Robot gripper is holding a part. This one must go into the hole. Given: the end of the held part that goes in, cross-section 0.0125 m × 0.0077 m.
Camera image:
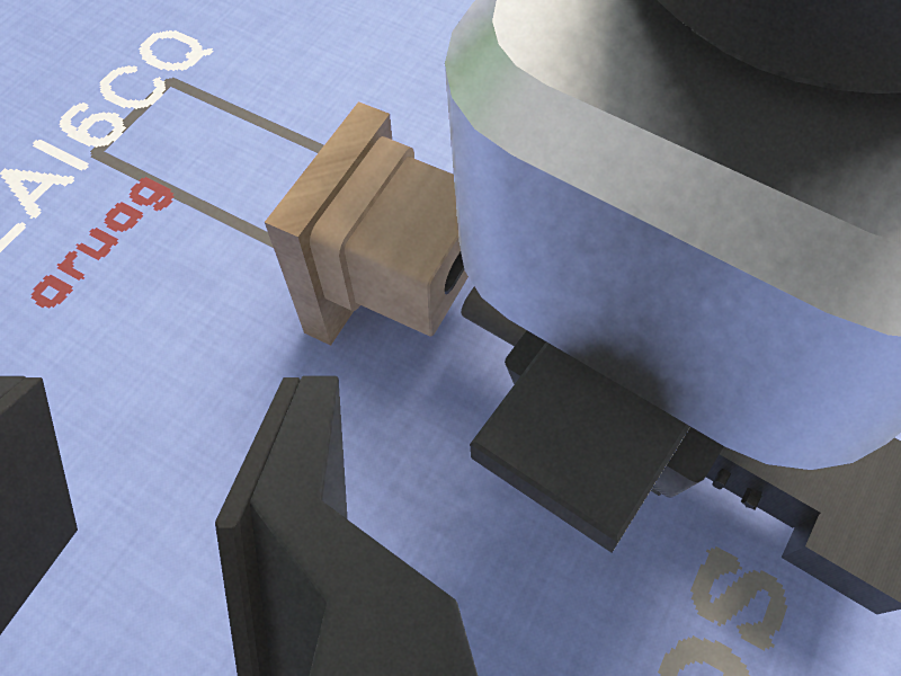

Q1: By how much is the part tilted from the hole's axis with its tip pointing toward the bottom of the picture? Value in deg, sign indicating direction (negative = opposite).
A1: -6

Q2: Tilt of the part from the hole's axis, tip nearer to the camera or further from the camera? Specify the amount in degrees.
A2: 2 degrees further

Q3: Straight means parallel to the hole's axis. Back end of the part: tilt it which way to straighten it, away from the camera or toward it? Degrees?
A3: Away from the camera, 2°

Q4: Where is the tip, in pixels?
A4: (475, 292)

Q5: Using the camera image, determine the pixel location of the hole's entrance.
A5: (460, 264)

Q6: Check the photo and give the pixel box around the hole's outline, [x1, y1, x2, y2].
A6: [445, 236, 474, 292]

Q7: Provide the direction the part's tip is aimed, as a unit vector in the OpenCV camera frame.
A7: [-0.84, -0.49, 0.24]

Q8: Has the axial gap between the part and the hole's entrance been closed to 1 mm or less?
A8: No

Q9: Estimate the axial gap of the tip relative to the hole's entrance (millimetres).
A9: 6

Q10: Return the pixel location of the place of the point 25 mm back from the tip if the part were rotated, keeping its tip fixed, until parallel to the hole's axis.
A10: (581, 337)
